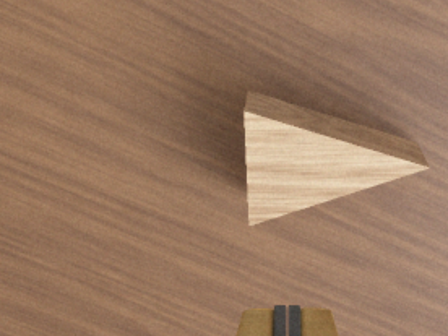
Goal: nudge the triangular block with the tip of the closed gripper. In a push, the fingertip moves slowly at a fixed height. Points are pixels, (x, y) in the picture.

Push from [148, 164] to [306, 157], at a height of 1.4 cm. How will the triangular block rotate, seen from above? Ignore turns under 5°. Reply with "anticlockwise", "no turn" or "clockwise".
no turn
